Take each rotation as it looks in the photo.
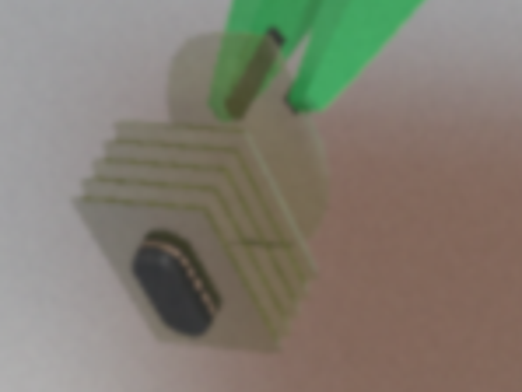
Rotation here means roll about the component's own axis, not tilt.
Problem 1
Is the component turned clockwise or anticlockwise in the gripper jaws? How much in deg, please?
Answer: 17° clockwise
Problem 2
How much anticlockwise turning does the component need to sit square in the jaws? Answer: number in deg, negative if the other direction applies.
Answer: 17
